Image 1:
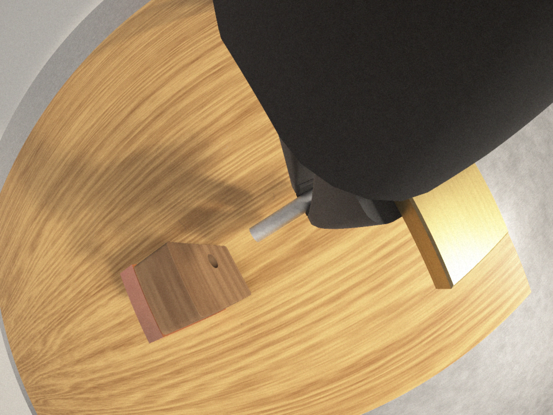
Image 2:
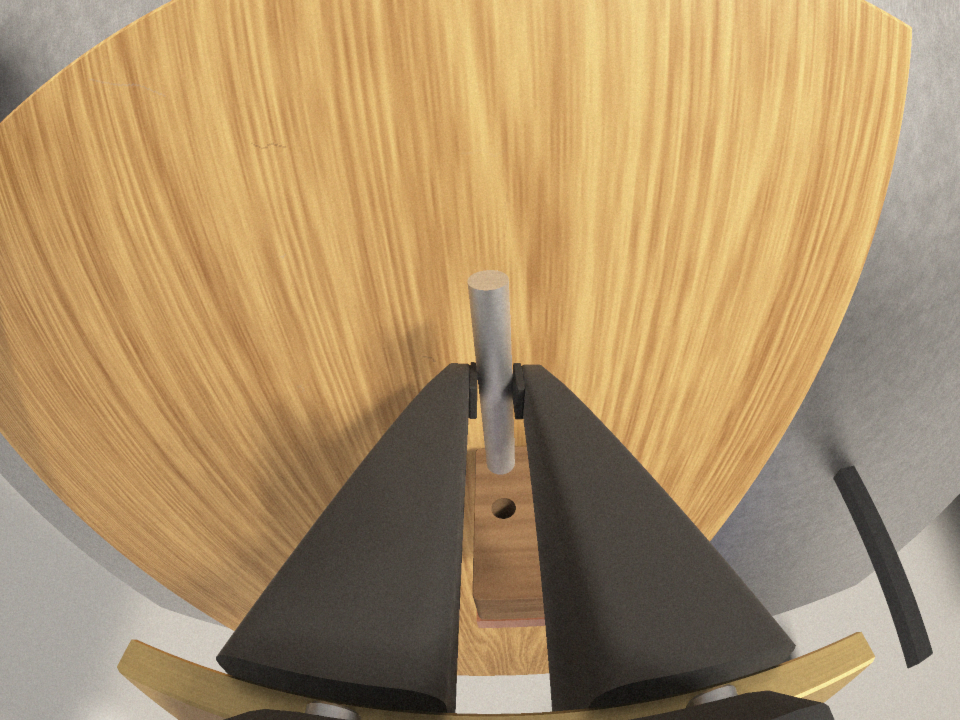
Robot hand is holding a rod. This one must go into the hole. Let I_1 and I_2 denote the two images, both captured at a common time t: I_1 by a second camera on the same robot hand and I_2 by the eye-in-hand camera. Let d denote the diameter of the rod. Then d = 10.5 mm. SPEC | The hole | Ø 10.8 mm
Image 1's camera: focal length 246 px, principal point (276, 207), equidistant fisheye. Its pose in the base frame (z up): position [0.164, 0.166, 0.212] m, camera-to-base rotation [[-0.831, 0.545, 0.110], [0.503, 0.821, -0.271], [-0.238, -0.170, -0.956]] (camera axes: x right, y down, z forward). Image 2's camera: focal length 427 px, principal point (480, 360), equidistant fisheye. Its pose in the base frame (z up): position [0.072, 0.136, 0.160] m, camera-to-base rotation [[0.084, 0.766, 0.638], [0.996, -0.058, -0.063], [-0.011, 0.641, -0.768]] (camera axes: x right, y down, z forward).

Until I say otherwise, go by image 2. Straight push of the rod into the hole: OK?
Yes. It's lined up and straight, so guide it straight in.
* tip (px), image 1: (254, 235)
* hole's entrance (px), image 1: (212, 260)
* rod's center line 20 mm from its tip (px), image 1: (280, 218)
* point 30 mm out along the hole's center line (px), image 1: (248, 238)
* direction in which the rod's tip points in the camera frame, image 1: [-0.84, 0.54, 0.12]
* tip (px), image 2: (500, 463)
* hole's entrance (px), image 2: (503, 508)
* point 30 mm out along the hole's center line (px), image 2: (501, 469)
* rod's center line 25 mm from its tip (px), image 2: (497, 418)
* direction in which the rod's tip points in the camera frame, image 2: [0.07, 0.76, 0.64]
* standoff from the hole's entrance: 34.0 mm
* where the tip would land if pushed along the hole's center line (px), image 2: (503, 508)
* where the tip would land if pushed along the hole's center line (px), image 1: (212, 260)
